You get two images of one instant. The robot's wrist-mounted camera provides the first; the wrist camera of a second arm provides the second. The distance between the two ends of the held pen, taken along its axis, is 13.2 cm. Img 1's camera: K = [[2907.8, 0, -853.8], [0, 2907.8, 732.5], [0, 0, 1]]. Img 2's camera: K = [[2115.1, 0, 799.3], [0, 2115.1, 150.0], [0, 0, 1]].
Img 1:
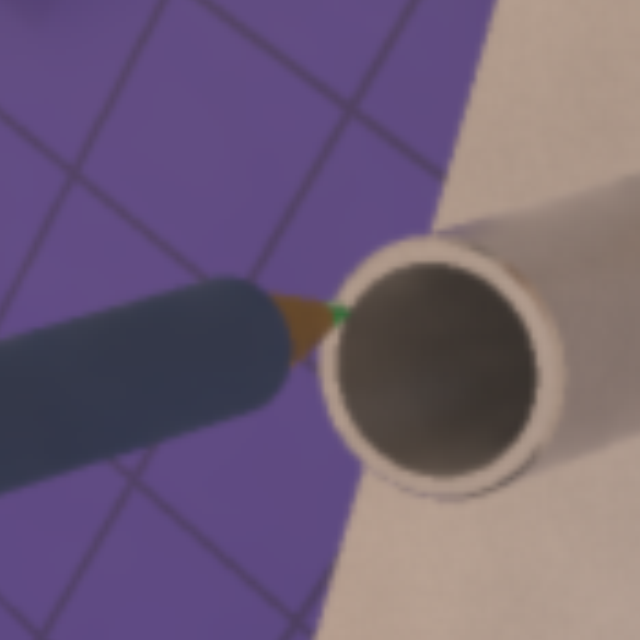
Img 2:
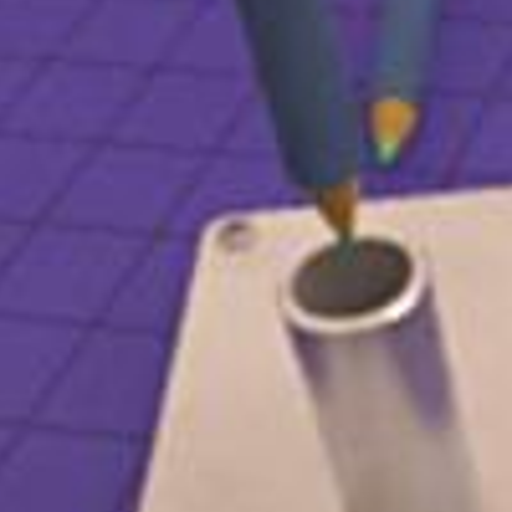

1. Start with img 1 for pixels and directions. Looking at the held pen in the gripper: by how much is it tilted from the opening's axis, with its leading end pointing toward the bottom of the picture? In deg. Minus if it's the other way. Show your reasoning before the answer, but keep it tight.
Leading end at [343, 311]
30 mm back along its center line: [47, 402]
If it were straight, that would be at [46, 402]
The difference has a component of 0.3 px toward the top of the picture
At about 16.43 px/mm, that's 0.3 / 16.43 = 0.0 mm
Its tail end leans asin(0.0 / 30) = 0° that way
Answer: 0
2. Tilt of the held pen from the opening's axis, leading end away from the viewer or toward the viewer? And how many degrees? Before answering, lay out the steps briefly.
Leading end at [343, 311]
30 mm back along its center line: [47, 402]
If it were straight, that would be at [46, 402]
The difference has a component of 0.3 px toward the viewer
At about 13.14 px/mm, that's 0.3 / 13.14 = 0.0 mm
Its tail end leans asin(0.0 / 30) = 0° that way
Answer: 0°
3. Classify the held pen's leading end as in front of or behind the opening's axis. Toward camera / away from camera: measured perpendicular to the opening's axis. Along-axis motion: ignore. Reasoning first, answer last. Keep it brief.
Img 1: leading end at [343, 311], opening at [433, 370]
Img 2: leading end at [349, 246], opening at [352, 277]
Let g be the gap along the axis, d the offset away from img 1's camera, and s the offset downward in img 1
s ≈ -5.7 mm
In img 1 it looks 4.0 mm out along the axis: 0.56 g + 0.83 d + 0.02 s = 4.0
In img 2 it looks 0.6 mm across the axis (right is positive): 0.93 d - 0.36 s = 0.6
Solving: g = 9.7 mm, d = -1.6 mm
Answer: In front
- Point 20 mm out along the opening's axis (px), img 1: [253, 431]
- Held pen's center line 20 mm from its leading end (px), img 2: [311, 109]
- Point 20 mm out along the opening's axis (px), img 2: [315, 147]
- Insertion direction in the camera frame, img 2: [0.07, 0.78, 0.62]
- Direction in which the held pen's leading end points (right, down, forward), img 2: [0.07, 0.78, 0.62]
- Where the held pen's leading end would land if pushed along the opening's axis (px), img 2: [365, 306]
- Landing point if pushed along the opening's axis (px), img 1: [427, 285]
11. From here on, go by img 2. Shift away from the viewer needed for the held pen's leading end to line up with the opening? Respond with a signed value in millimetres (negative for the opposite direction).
5.9
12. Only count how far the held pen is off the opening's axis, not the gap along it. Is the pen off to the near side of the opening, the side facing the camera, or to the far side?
near
